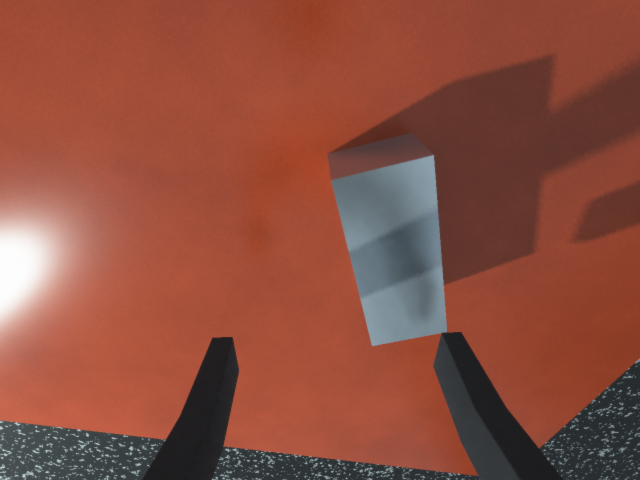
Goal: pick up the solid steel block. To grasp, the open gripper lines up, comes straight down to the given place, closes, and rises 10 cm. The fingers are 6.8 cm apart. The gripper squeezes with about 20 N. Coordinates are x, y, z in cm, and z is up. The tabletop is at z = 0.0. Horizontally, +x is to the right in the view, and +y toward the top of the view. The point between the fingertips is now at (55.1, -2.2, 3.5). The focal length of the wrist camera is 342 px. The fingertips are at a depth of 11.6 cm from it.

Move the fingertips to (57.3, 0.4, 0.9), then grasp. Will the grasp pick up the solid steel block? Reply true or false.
true
